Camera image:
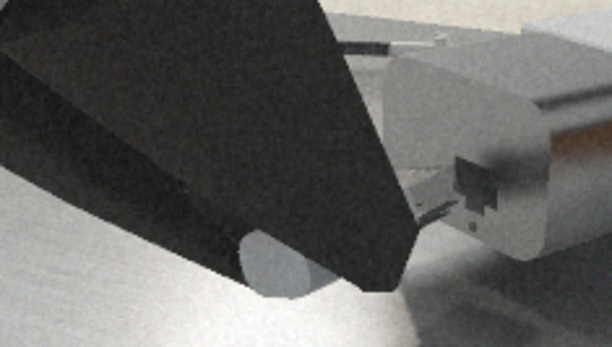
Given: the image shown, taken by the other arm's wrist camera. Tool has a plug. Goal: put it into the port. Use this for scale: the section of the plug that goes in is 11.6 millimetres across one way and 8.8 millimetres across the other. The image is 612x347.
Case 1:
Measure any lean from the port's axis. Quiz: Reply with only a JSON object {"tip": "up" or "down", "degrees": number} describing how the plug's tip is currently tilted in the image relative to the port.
{"tip": "up", "degrees": 8}
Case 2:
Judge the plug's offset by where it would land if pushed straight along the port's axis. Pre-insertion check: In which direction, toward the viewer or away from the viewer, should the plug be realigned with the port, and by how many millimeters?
Toward the viewer, 2.7 mm
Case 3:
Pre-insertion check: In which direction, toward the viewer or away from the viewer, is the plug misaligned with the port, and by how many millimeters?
Away from the viewer, 2.7 mm
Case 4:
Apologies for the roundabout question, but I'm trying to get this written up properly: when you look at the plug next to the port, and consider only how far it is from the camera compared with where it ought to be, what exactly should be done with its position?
Move it closer to the camera
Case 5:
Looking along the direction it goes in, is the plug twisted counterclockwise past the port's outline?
Yes.
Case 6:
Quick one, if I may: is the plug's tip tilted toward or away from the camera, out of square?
Away
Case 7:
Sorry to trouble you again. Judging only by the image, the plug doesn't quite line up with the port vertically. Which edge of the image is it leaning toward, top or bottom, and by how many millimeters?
Top, 1.8 mm
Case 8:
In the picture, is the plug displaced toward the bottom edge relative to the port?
No
